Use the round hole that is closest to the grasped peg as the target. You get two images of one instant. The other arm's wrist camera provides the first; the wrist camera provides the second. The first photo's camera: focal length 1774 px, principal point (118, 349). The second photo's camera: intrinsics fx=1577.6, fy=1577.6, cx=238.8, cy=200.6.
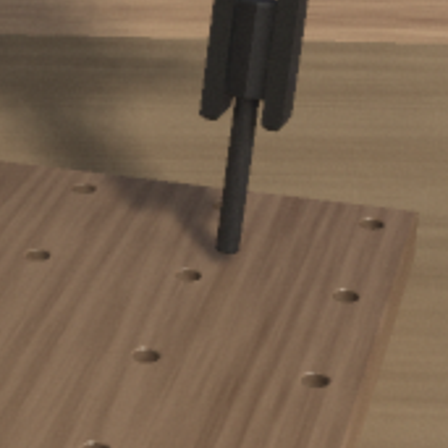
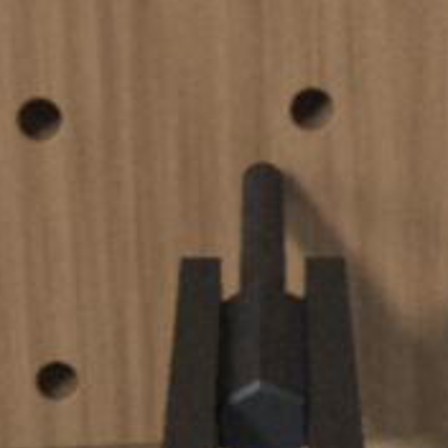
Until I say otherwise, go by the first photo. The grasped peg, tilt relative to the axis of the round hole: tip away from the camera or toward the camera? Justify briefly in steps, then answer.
Tip at (227, 250)
30 mm back along its center line: (247, 101)
If it were straight, that would be at (232, 107)
The difference has a component of 8.3 px away from the camera
At about 2.06 px/mm, that's 8.3 / 2.06 = 4.0 mm
Its tail end leans asin(4.0 / 30) = 8° that way, so its tip points toward the camera
Answer: Toward
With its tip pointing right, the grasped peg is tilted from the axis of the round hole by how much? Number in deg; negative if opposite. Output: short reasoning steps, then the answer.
Tip at (227, 250)
30 mm back along its center line: (247, 101)
If it were straight, that would be at (232, 107)
The difference has a component of 14.8 px right
At about 5.34 px/mm, that's 14.8 / 5.34 = 2.8 mm
Its tail end leans asin(2.8 / 30) = 5° that way, so its tip points left
Answer: -5
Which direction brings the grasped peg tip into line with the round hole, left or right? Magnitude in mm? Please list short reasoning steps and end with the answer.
Tip at (227, 250), round hole at (188, 274)
Gap along the axis ≈ 2.6 mm
Pushed straight in, it lands at (226, 262)
Its miss has a component of 38.0 px right
Scale that way ≈ 5.15 px/mm
Offset = 38.0 / 5.15 = 7.4 mm
Answer: 7.4 mm left
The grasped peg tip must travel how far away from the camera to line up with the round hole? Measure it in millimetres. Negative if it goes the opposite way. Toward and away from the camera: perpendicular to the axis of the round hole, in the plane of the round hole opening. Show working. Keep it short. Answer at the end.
The first photo: tip at (227, 250), round hole at (188, 274)
The second photo: tip at (262, 180), round hole at (312, 110)
Let g be the gap along the axis, d the offset away from the first photo's camera, and s the offset to the right in the first photo
s ≈ 7.4 mm
In the first photo it looks 4.9 mm out along the axis: 0.88 g + 0.47 d - 0.01 s = 4.9
In the second photo it looks 5.3 mm out along the axis: 0.25 g + 0.96 d - 0.11 s = 5.3
Solving: g = 2.6 mm, d = 5.7 mm
Answer: -5.7
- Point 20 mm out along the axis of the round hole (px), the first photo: (190, 180)
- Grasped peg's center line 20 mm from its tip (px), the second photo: (262, 263)
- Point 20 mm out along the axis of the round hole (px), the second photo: (330, 157)
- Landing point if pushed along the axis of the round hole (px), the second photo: (261, 173)
